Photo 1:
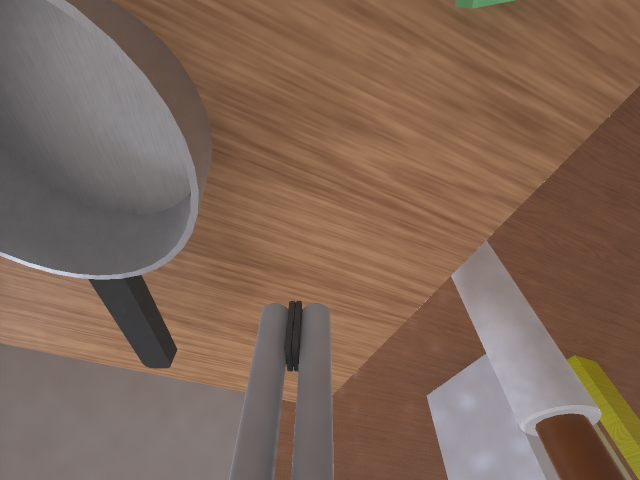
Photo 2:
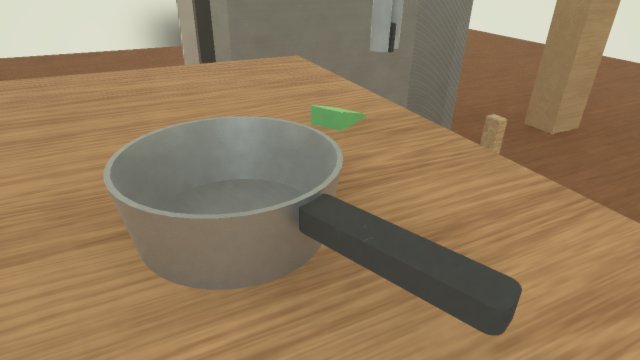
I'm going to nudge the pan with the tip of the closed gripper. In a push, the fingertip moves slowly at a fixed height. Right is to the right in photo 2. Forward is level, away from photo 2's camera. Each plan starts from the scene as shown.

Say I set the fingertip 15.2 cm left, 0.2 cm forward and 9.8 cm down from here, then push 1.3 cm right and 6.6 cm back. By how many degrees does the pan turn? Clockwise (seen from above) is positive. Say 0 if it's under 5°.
-23

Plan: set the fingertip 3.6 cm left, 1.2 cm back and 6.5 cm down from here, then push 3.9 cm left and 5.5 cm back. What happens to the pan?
It slides, and turns clockwise by about 10° (seen from above).

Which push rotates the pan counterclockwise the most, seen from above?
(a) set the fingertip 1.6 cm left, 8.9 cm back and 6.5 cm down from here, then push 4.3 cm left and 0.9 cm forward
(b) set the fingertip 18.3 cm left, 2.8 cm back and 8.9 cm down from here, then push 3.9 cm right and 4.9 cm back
(b)
